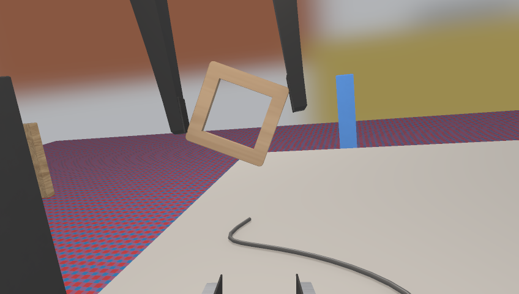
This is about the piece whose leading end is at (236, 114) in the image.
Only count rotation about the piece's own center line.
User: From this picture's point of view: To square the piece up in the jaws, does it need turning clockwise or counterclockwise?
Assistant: Counterclockwise
